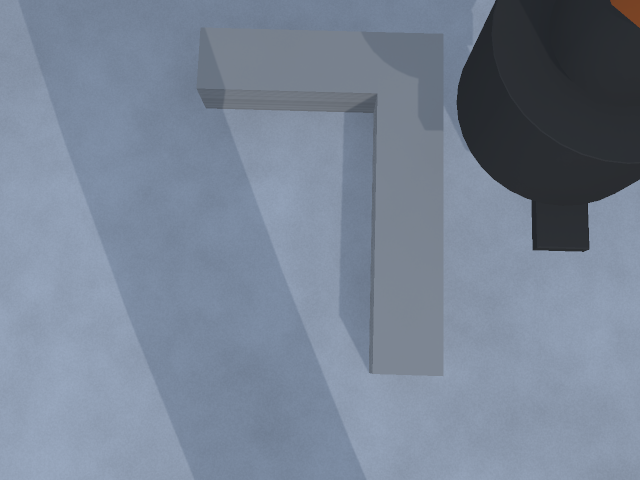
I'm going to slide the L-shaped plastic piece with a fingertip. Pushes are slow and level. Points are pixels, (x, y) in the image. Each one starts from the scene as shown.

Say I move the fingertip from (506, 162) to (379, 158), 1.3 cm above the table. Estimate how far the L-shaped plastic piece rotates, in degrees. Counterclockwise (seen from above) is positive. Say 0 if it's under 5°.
0

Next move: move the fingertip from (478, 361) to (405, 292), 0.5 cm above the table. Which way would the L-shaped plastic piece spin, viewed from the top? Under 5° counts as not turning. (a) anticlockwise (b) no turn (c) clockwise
c

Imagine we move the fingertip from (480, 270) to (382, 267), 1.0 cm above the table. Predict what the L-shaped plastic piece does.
It slides, and turns clockwise by about 20° (seen from above).

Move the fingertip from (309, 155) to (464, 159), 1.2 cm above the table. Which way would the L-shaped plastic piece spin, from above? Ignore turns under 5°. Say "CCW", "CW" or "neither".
neither

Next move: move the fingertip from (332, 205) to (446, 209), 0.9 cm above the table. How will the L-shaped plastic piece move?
It slides, and turns counterclockwise by about 20° (seen from above).

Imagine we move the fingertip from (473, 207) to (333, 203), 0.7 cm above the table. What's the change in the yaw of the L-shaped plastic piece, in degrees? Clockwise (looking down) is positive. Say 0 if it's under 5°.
23

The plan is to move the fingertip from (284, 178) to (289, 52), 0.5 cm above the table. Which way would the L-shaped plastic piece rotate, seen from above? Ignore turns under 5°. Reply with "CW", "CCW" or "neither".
CW

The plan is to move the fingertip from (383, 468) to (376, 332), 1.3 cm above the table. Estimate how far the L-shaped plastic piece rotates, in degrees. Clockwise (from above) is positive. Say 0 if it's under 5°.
0

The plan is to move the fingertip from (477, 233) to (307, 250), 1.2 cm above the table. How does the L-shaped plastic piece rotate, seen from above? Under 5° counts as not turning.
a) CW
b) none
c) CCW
a

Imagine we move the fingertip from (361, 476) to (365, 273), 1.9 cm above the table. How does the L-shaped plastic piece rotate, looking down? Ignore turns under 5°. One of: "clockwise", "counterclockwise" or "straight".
straight

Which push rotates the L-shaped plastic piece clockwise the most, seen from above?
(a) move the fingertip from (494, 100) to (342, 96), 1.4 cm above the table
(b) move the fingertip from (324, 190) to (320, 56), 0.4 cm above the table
(b)
